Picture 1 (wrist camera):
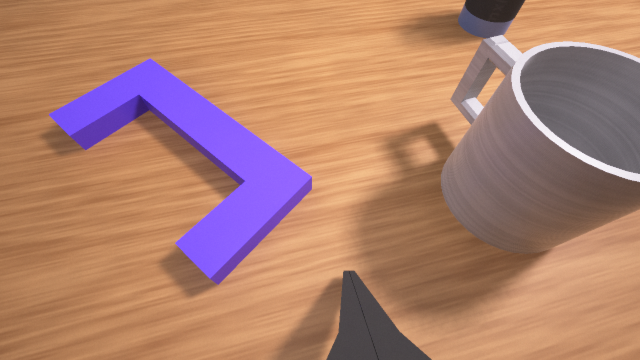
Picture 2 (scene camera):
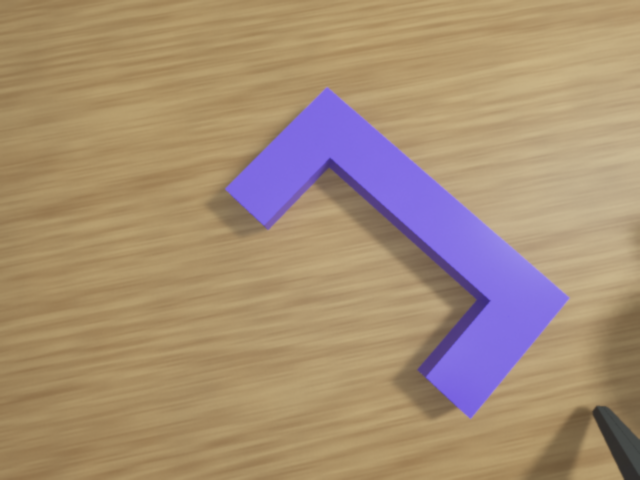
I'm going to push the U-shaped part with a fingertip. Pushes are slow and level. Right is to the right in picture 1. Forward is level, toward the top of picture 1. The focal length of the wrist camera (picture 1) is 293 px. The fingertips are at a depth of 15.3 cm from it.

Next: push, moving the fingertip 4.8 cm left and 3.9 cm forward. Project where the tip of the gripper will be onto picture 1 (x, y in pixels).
[263, 205]

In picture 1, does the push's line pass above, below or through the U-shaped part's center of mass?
Through it

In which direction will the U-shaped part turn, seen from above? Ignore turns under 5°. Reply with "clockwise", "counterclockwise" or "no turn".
no turn
